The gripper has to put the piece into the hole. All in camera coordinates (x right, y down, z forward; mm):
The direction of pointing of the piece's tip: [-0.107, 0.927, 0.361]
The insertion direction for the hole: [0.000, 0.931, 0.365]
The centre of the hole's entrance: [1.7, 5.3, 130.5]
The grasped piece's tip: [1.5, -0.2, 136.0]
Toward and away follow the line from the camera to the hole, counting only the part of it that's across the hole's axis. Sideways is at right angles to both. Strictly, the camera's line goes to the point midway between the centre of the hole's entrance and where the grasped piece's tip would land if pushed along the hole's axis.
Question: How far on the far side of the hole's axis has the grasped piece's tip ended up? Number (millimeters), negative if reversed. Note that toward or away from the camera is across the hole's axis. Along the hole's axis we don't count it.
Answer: 7.1
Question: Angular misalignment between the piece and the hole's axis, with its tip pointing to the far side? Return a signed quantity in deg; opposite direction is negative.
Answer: 0
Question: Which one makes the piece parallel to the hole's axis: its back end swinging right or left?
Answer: Left
